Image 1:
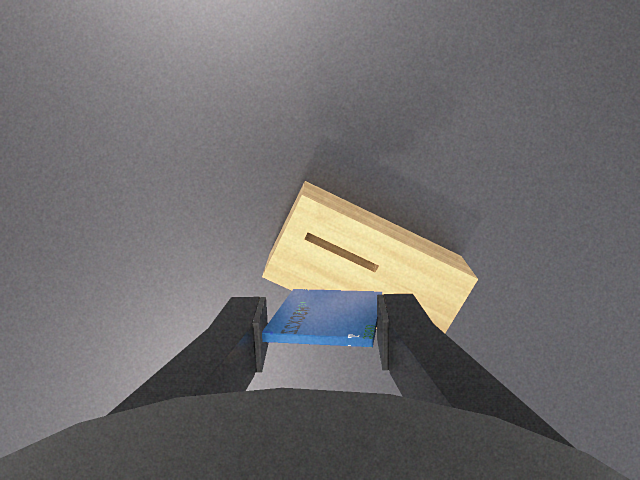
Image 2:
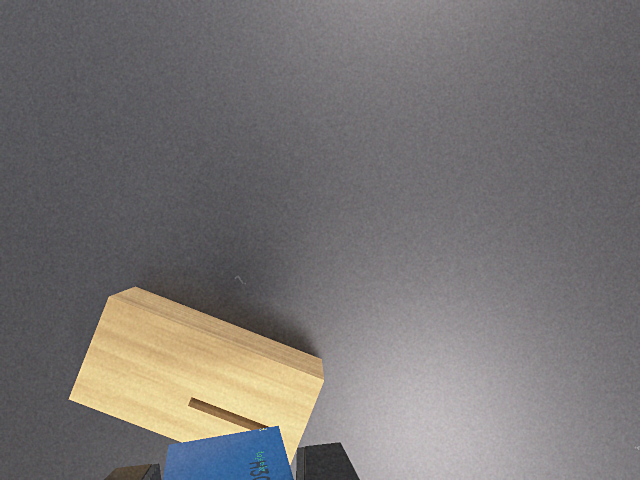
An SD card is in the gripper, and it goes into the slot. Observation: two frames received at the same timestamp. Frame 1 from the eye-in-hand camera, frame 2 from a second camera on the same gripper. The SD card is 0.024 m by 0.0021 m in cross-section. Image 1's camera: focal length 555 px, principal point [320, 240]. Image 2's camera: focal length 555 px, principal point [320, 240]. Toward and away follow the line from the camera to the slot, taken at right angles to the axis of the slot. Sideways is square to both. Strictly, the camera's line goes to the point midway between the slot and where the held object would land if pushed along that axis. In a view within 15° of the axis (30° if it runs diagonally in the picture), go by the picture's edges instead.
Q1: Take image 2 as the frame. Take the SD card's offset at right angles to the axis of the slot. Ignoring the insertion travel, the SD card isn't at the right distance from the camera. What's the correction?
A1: Move it farther from the camera.

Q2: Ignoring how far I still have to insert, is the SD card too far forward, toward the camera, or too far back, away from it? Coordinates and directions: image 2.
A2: It's too far forward.

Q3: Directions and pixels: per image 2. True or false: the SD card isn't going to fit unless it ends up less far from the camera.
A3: False

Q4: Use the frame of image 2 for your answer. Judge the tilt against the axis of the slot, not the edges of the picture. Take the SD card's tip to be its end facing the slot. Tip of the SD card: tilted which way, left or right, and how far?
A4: 10° to the left

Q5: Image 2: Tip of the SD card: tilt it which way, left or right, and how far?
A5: 10° to the right

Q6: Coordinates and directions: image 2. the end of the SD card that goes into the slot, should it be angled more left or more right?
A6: right

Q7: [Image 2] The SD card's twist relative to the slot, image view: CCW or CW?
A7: CCW

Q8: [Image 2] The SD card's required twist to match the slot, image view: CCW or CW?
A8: CW

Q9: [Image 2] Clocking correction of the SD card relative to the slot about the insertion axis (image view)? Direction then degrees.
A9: CW 28 deg
